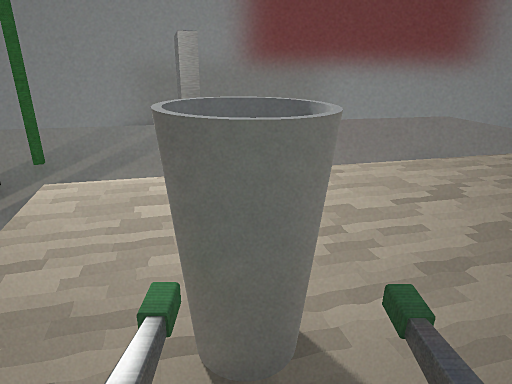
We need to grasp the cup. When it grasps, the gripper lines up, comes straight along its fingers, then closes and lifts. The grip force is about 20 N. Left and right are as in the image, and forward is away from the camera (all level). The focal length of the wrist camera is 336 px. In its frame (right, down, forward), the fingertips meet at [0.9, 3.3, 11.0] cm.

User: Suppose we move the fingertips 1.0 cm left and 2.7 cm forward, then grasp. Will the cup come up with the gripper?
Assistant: Yes
